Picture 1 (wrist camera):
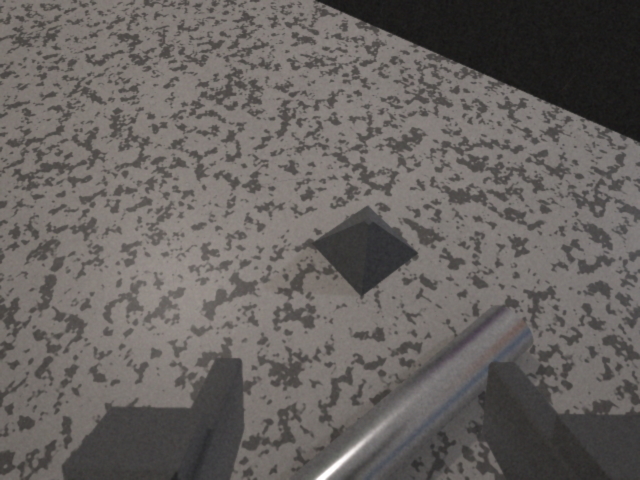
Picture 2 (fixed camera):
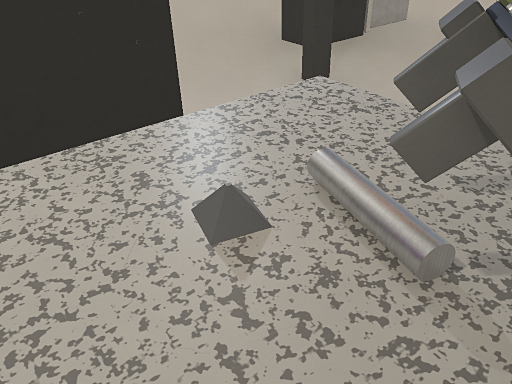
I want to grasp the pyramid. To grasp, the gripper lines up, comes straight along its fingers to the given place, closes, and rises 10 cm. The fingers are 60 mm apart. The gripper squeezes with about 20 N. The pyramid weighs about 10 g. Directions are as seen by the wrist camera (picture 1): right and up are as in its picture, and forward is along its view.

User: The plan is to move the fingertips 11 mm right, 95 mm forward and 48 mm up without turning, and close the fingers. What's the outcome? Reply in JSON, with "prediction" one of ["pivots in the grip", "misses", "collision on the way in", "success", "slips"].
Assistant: {"prediction": "slips"}

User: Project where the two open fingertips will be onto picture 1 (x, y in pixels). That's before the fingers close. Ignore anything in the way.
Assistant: (302, 220) and (432, 221)
